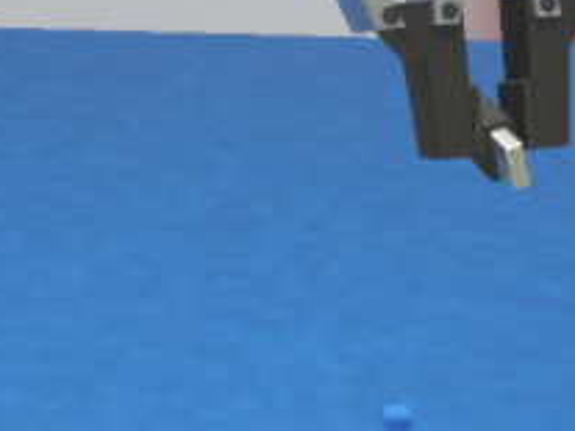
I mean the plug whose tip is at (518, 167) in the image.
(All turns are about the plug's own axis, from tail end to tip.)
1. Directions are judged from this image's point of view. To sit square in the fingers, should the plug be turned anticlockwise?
no
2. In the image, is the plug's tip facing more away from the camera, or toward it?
toward
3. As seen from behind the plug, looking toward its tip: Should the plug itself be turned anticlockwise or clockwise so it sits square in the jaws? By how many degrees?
anticlockwise, 15 deg
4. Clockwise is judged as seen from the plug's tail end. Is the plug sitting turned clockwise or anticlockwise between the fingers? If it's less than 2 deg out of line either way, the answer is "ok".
clockwise
